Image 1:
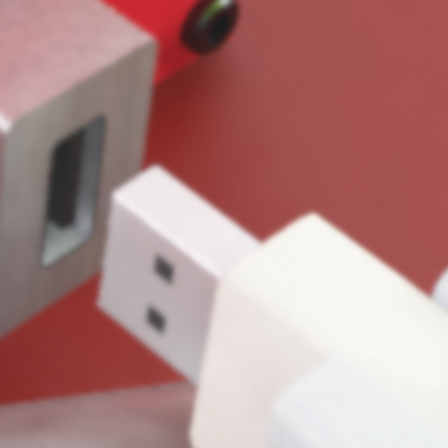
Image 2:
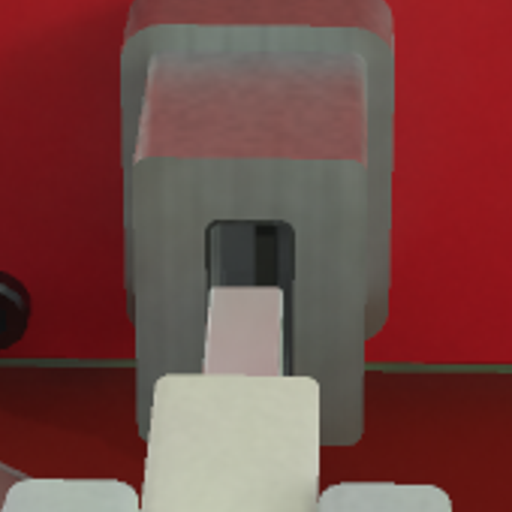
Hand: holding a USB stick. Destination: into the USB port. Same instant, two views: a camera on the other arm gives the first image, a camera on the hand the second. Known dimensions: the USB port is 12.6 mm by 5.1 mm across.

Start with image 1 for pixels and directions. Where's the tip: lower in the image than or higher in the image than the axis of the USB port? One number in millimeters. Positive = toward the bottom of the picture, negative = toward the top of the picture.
+0.1
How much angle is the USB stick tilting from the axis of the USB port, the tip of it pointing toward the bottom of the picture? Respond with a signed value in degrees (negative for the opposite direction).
0
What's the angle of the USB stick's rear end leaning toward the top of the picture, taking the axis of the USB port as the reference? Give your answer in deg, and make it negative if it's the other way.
0
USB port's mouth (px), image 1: [72, 193]
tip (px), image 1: [125, 236]
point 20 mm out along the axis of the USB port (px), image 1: [272, 347]
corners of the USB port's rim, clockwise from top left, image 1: [53, 146], [104, 115], [90, 237], [42, 267]
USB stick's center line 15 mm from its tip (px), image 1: [278, 354]
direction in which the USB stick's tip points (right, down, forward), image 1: [-0.69, -0.55, 0.47]
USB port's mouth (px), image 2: [250, 305]
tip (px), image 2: [246, 363]
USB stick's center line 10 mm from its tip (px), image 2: [239, 476]
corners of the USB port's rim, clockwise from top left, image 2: [210, 223], [289, 224], [288, 384], [211, 383]
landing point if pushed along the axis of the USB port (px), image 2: [250, 307]
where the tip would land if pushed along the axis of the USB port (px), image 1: [72, 195]
